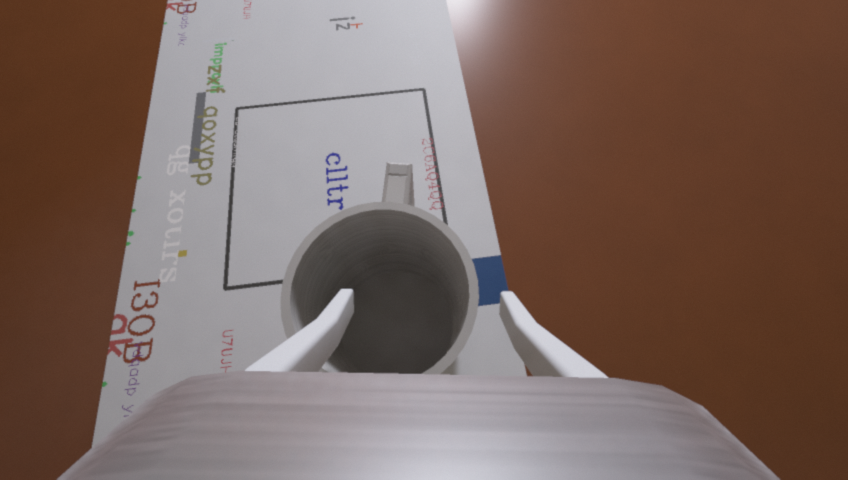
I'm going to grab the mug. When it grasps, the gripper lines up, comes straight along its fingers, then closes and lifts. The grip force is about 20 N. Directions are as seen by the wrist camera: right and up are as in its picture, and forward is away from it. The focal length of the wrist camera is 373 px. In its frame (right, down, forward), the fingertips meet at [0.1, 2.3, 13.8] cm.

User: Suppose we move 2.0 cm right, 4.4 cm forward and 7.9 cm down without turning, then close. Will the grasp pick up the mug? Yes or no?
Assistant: No
